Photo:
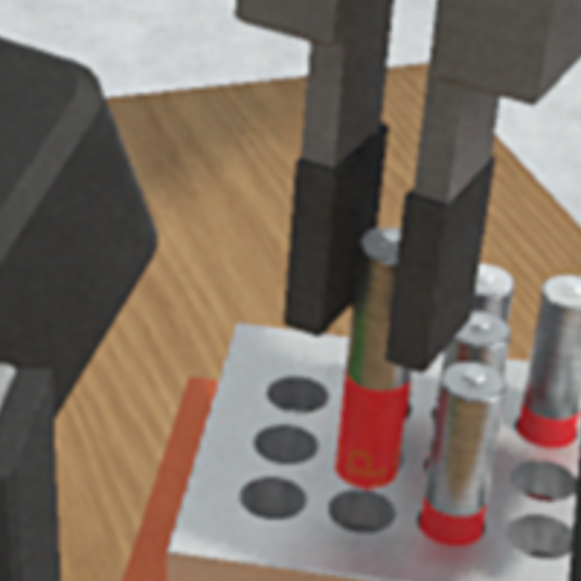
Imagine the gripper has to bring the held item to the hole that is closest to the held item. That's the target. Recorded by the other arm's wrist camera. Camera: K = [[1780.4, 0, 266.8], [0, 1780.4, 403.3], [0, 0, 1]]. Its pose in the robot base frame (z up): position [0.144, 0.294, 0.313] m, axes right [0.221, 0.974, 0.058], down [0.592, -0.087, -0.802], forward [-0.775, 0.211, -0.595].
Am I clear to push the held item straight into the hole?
Yes. It's lined up and straight, so guide it straight in.
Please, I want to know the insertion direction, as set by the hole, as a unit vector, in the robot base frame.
[0.00, 0.00, -1.00]
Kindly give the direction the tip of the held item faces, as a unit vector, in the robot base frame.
[0.00, 0.00, -1.00]
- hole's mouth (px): (361, 510)
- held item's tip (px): (365, 470)
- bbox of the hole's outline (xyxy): [327, 489, 396, 533]
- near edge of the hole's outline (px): (359, 532)
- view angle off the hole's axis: 50 degrees
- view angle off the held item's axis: 52 degrees
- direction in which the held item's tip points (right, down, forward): [-0.06, 0.80, 0.60]
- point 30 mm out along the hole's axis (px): (378, 365)
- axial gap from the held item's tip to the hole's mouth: 8.7 mm
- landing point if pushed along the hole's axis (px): (361, 510)
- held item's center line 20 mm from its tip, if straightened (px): (377, 372)
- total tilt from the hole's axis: 0 degrees
